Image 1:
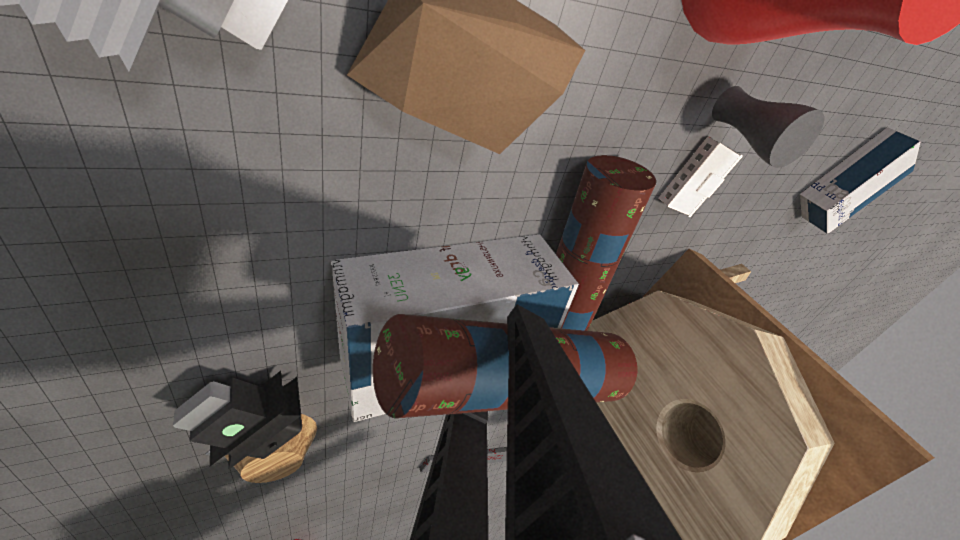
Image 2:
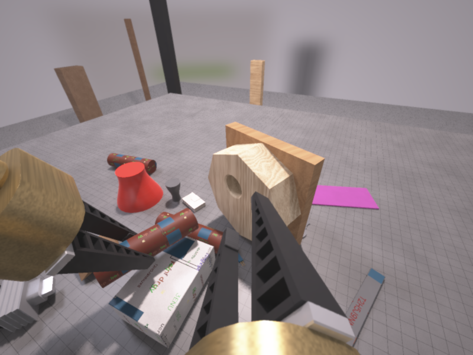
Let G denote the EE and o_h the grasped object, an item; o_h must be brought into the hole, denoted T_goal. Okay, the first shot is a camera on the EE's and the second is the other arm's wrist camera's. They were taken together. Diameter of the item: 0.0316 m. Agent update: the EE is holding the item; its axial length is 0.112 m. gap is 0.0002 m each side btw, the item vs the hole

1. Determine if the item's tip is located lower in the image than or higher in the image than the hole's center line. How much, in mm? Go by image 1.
higher, 32.4 mm

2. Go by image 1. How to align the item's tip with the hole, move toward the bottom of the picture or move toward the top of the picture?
down

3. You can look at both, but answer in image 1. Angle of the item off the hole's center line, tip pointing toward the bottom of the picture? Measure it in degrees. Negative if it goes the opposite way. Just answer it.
-3

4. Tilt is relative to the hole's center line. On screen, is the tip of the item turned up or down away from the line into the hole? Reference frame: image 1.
up

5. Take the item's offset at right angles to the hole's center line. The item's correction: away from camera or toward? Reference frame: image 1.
Toward the camera.

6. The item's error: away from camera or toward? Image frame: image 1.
Away from the camera.

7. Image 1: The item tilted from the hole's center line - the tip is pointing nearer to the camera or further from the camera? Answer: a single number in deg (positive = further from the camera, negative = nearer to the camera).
0
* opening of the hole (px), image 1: (688, 434)
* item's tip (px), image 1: (606, 366)
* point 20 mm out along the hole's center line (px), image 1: (669, 436)
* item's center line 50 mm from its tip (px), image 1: (533, 365)
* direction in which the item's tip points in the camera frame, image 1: [0.77, 0.14, 0.63]
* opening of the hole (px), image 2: (232, 186)
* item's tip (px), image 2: (191, 218)
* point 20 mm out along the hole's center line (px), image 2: (221, 193)
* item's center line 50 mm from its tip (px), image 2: (155, 239)
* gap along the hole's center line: 60.1 mm
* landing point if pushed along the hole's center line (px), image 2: (227, 197)
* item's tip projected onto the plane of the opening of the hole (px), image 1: (670, 371)

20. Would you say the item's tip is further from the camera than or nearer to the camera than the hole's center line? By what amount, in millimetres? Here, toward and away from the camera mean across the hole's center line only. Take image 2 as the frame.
further, 31.5 mm

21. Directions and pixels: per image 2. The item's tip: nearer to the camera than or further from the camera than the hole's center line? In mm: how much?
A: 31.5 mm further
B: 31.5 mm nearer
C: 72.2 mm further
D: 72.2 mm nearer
A
